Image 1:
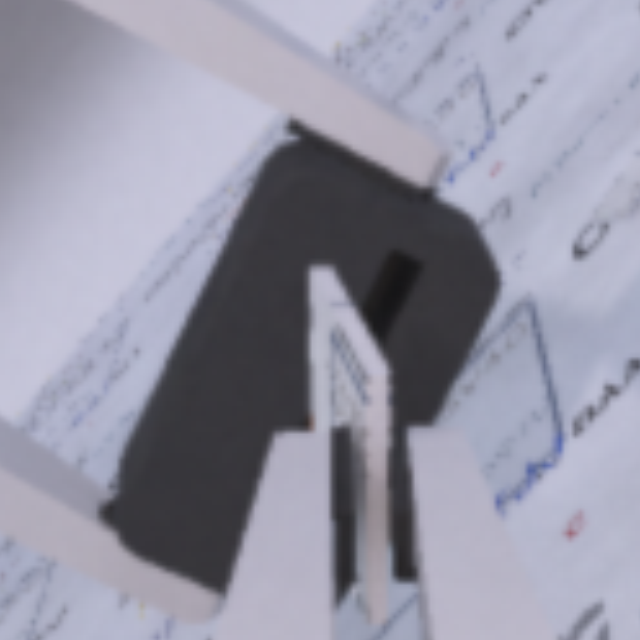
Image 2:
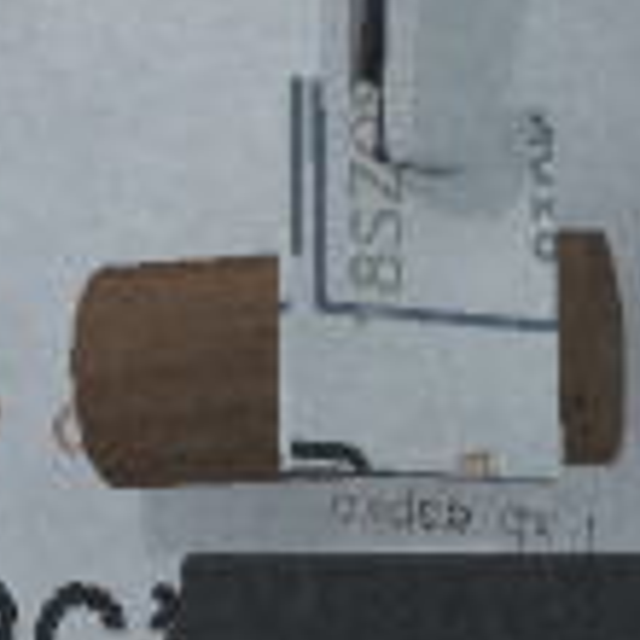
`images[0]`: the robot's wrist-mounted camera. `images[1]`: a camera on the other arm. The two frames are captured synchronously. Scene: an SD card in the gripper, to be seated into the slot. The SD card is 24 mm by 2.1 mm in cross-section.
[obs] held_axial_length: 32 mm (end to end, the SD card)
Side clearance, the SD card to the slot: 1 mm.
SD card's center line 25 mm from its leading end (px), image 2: (419, 176)
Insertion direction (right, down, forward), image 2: [0.00, 1.00, -0.09]
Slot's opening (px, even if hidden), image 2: (407, 554)
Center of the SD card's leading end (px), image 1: (320, 379)
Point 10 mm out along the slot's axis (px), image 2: (407, 432)
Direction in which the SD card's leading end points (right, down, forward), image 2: [0.02, 0.98, -0.20]
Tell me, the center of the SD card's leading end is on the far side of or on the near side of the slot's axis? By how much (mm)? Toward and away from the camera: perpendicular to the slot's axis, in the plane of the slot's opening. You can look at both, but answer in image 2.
Near side, 4 mm
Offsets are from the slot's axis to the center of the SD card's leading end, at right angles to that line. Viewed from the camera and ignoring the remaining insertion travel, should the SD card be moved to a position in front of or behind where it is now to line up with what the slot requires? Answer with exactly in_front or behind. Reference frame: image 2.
behind
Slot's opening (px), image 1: (354, 362)
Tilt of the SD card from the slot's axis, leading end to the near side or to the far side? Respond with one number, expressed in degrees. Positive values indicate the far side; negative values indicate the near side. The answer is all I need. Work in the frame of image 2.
-6
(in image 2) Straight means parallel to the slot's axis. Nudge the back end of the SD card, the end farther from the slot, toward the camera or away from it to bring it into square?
Toward the camera
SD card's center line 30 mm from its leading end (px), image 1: (373, 492)
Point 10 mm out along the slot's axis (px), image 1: (360, 392)
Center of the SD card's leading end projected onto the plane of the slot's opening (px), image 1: (317, 360)
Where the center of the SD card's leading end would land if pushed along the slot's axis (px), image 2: (424, 553)
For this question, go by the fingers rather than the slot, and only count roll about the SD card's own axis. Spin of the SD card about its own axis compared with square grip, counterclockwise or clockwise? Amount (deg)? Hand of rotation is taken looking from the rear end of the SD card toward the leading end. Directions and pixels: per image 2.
Clockwise, 2 degrees
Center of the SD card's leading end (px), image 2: (424, 476)
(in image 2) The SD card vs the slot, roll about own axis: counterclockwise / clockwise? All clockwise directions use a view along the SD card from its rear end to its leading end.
Counterclockwise
